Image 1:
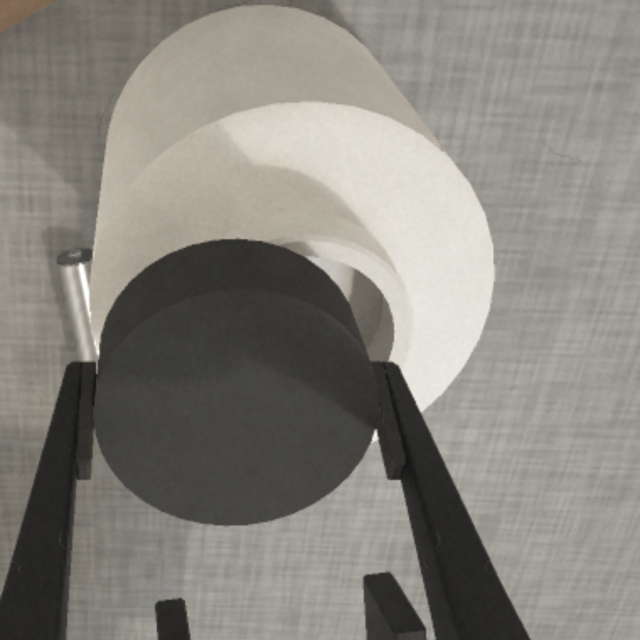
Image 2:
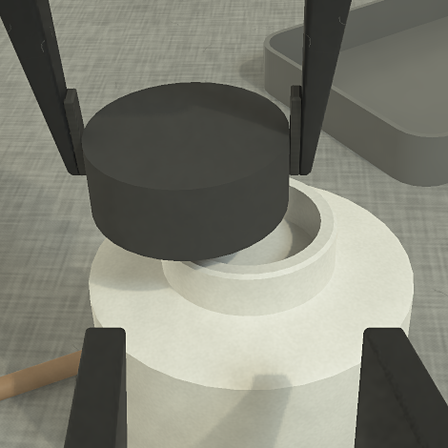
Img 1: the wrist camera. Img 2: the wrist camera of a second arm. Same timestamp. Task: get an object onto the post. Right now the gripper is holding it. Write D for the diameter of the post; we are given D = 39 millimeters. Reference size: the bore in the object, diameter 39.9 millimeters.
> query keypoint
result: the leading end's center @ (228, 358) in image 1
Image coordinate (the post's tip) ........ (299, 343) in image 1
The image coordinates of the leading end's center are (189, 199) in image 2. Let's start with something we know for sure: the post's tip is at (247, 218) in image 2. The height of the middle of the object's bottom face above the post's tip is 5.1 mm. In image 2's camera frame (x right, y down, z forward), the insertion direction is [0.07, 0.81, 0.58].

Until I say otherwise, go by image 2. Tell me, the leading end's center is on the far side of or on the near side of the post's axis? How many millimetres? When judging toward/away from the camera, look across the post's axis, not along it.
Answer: far side, 1 mm
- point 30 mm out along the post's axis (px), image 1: (326, 447)
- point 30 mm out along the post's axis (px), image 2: (244, 98)
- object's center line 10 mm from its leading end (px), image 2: (186, 160)
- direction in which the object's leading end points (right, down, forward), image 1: [0.00, -0.55, 0.83]
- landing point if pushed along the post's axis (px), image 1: (226, 342)
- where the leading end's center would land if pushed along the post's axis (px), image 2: (190, 218)
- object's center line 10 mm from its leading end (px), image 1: (232, 390)
